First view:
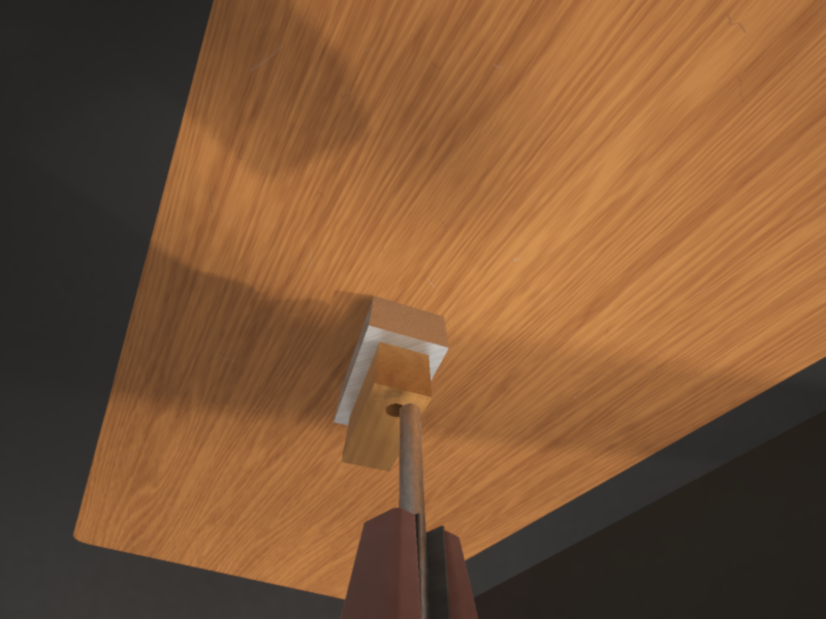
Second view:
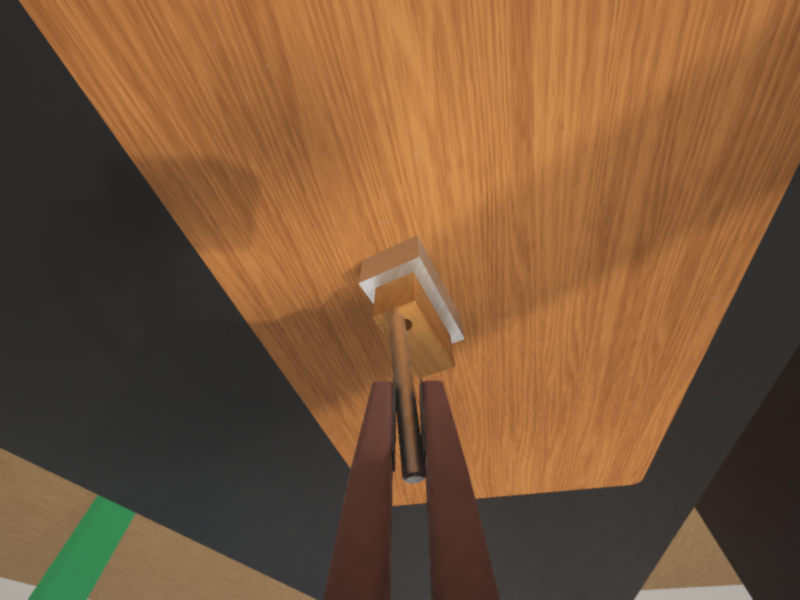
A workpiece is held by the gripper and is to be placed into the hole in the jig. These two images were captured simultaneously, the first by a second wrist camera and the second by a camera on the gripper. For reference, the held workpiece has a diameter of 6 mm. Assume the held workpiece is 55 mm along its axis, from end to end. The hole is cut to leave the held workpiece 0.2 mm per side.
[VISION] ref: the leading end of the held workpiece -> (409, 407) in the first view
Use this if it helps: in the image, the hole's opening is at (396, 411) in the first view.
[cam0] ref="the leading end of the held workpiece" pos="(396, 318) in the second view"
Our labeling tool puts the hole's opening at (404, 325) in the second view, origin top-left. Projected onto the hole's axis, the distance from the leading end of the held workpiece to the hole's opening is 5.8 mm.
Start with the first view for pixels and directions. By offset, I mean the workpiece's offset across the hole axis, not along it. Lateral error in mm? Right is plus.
4.1 mm
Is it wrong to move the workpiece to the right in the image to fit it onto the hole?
Yes
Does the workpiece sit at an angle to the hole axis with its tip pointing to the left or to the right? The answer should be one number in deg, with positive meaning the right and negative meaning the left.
-1
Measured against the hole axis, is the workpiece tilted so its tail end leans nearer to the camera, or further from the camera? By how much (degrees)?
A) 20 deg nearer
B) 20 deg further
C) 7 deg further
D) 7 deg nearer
C
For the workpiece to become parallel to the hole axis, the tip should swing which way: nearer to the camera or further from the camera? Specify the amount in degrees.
Further, 7 deg
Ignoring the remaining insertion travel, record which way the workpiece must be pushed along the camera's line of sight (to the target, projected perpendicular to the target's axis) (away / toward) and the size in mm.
Away, 8.5 mm
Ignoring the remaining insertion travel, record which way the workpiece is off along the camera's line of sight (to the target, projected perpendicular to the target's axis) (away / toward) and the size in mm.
Toward, 8.5 mm
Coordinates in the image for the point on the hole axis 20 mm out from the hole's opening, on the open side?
(393, 471)
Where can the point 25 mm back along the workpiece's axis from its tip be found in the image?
(411, 501)
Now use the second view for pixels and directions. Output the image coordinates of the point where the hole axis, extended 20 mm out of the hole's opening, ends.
(404, 364)
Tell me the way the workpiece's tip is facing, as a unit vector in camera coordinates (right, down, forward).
[-0.09, -0.67, 0.74]
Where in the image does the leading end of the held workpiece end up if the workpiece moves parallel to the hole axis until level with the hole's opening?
(396, 307)
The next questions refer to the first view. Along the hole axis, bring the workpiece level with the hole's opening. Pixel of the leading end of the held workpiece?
(409, 392)
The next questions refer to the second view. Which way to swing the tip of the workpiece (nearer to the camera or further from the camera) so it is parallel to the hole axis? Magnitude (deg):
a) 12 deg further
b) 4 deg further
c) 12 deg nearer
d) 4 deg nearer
b
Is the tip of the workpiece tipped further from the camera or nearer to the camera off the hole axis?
Nearer
